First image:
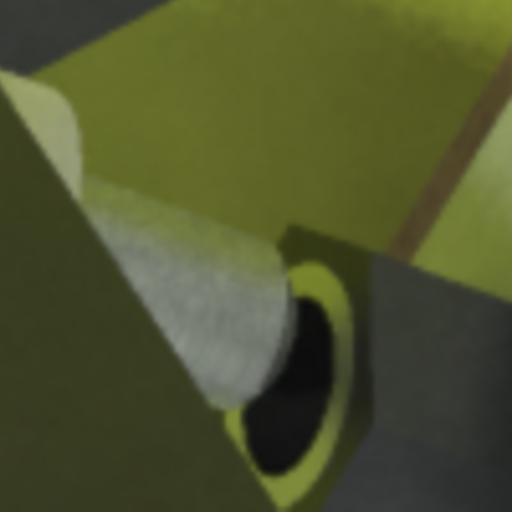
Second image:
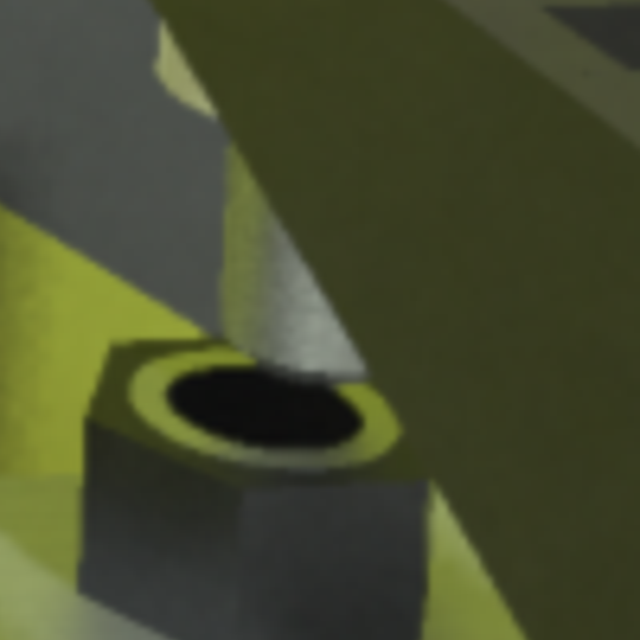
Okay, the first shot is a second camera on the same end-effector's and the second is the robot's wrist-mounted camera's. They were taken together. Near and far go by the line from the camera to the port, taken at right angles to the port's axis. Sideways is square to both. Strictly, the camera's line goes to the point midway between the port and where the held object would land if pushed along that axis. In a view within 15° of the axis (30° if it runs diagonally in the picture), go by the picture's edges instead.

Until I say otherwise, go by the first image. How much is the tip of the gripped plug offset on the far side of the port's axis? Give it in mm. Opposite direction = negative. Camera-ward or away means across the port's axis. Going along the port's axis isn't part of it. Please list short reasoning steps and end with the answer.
The first image: leading end at (264, 331), port at (288, 385)
The second image: leading end at (311, 357), port at (263, 408)
Let g be the gap along the axis, d the offset away from the first image's camera, and s the offset downward in the first image
s ≈ -2.1 mm
In the first image it looks 1.7 mm out along the axis: 0.89 g + 0.46 d = 1.7
In the second image it looks 2.0 mm across the axis (right is positive): -0.84 d - 0.54 s = 2.0
Solving: g = 2.4 mm, d = -1.0 mm
Answer: -1.0
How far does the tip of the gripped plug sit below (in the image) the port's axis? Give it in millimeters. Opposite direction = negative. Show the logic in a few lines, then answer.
Leading end at (264, 331), port at (288, 385)
Gap along the axis ≈ 2.5 mm
Pushed straight in, it lands at (309, 347)
Its miss has a component of 42.9 px up in the image
Scale that way ≈ 20.85 px/mm
Offset = 42.9 / 20.85 = 2.1 mm
Answer: -2.1
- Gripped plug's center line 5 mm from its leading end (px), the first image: (173, 298)
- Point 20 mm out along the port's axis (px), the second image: (284, 17)
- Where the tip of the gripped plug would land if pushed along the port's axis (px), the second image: (308, 404)
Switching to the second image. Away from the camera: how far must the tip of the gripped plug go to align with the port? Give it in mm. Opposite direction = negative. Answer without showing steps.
-1.2
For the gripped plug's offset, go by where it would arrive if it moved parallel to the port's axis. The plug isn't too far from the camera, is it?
Yes, it is.
